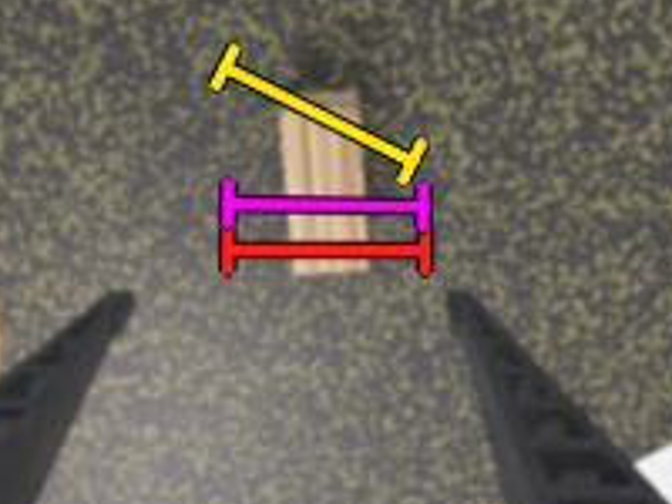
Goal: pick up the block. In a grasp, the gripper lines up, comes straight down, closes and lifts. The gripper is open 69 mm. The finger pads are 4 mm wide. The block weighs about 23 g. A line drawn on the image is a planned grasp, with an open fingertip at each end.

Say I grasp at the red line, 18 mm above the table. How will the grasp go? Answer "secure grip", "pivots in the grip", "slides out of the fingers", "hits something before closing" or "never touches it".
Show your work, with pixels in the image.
Open fingertips: [227, 249] and [425, 250]
Way in: clear.
The fingers overlap it by 10 mm from their tips.
Width at the pads: 24 mm
Once gripped, the pads press on it head-on.
Weight: about 23 g
Center of mass: [325, 181], 24 mm horizontally from the middle of where it's gripped
The pads can hold that.
Answer: secure grip
